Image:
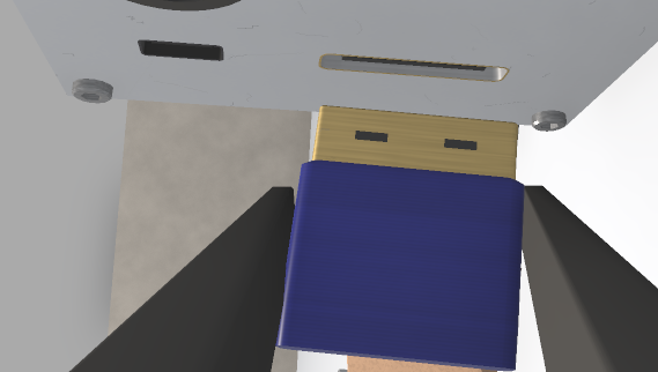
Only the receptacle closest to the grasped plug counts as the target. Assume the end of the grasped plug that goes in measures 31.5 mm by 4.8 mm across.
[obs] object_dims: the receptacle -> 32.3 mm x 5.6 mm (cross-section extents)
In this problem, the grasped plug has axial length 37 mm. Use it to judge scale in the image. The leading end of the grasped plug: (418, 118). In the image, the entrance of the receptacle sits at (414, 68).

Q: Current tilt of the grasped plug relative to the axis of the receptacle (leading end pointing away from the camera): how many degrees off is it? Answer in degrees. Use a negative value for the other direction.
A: 0
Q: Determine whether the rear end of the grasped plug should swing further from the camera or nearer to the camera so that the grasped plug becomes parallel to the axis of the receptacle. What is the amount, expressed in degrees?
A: 0 degrees
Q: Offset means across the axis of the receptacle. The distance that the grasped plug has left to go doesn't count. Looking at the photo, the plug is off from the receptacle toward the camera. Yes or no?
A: Yes
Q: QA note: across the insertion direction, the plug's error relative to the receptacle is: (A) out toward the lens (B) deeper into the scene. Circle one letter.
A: A
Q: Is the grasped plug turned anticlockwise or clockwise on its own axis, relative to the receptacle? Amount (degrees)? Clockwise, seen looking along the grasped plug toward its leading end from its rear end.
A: 11 degrees anticlockwise
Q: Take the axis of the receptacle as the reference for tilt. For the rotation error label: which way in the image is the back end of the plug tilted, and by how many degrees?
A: Left, 6°
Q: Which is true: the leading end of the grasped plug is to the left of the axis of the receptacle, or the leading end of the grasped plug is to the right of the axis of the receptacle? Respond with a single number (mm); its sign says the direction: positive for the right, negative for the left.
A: +1
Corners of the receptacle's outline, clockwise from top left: (322, 53), (509, 68), (499, 81), (319, 67)
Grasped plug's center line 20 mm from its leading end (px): (406, 242)
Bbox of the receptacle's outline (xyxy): [319, 53, 509, 81]
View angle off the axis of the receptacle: 65 degrees
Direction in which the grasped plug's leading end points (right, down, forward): [0.10, -0.93, 0.35]
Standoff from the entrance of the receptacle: 12 mm
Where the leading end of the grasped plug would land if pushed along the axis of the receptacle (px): (417, 52)
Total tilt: 6 degrees
